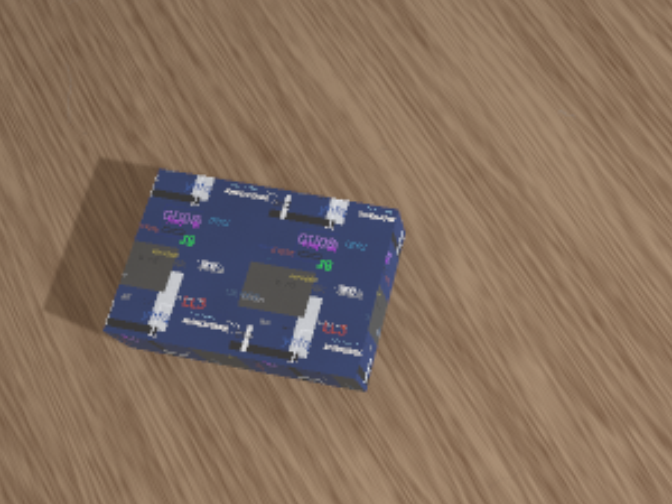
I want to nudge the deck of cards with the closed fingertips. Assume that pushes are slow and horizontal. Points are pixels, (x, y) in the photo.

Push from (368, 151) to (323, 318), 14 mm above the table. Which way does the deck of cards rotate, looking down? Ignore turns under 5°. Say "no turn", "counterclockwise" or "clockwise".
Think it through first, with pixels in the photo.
In the photo, it goes mostly down.
The center of mass is at (262, 279). Projected to the push's height, it's at (257, 274).
The push's line passes right of the center of mass.
Pushing down, right of the center of mass, turns it clockwise.
Answer: clockwise
